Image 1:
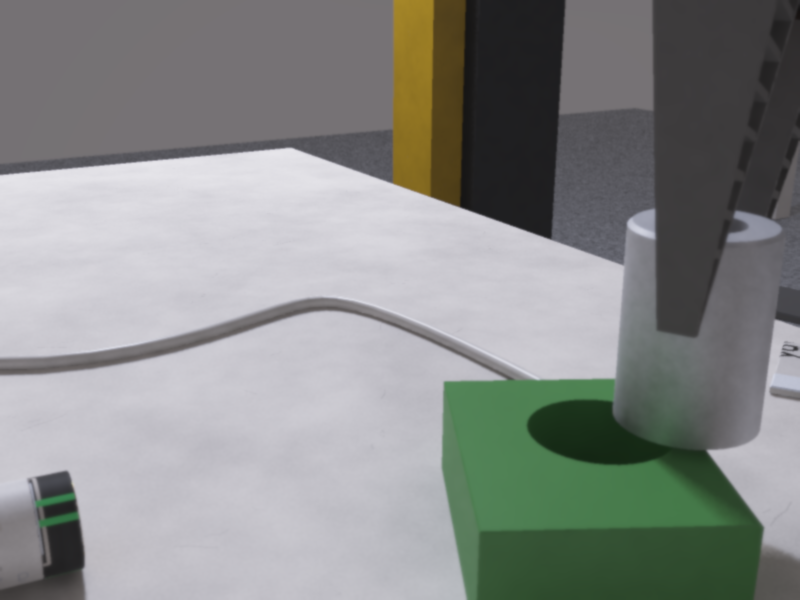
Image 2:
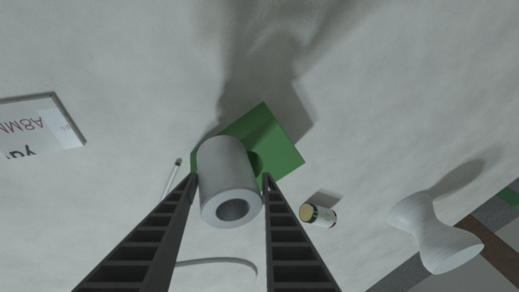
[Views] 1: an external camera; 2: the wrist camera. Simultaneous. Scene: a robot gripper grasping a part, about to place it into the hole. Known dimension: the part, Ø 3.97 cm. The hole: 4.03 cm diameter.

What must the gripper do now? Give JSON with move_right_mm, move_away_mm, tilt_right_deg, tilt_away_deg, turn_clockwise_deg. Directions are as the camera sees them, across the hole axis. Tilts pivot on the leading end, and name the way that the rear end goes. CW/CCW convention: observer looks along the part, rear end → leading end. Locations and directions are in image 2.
{"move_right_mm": 13.5, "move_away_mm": 21.0, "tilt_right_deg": 0, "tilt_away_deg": 0, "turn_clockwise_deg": 0}
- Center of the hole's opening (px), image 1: (600, 429)
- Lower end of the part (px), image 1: (685, 417)
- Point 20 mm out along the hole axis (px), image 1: (605, 362)
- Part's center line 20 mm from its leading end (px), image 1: (692, 350)
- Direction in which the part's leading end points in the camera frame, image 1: [0.00, 0.95, 0.32]
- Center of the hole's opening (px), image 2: (241, 168)
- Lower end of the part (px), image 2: (221, 155)
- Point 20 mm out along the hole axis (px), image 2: (246, 184)
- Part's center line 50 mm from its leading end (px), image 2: (231, 203)
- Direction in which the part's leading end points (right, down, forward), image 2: [-0.26, -0.58, 0.77]
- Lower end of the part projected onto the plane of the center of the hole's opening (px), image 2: (221, 154)
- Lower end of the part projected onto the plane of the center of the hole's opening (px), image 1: (684, 423)

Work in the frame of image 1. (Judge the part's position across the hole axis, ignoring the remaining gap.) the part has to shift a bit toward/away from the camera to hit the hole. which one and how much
toward, 10.9 mm

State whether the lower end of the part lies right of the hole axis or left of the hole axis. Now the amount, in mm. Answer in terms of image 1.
Right, 22.4 mm
